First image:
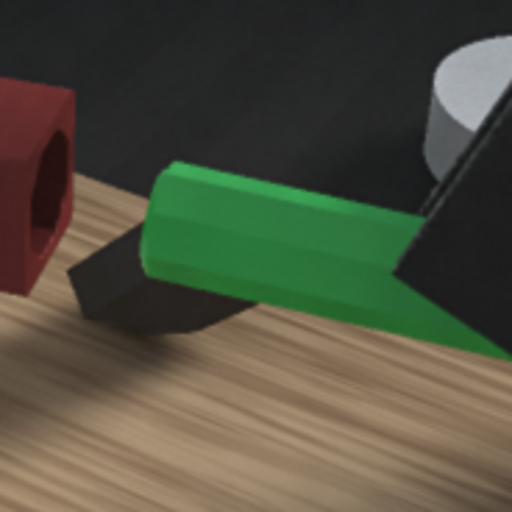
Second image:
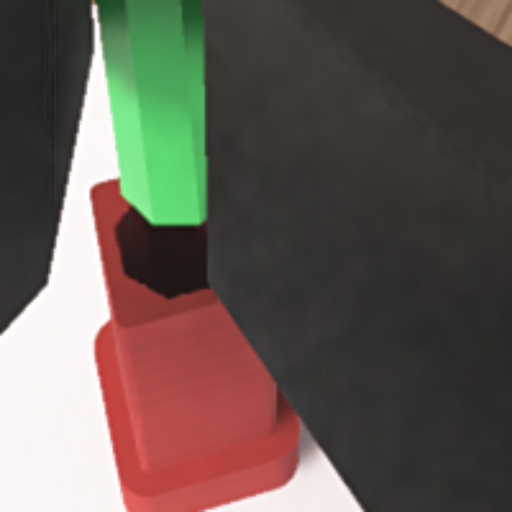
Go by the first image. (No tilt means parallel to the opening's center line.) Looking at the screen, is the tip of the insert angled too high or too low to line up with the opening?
Too high
